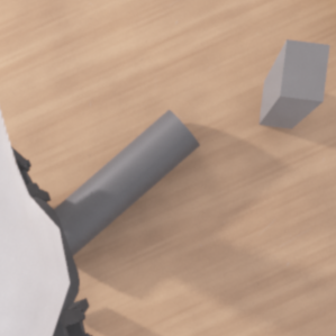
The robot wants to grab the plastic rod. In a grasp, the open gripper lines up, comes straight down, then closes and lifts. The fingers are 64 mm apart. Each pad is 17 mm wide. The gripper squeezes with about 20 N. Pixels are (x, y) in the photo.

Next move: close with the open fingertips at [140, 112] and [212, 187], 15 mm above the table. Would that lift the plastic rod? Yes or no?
Yes
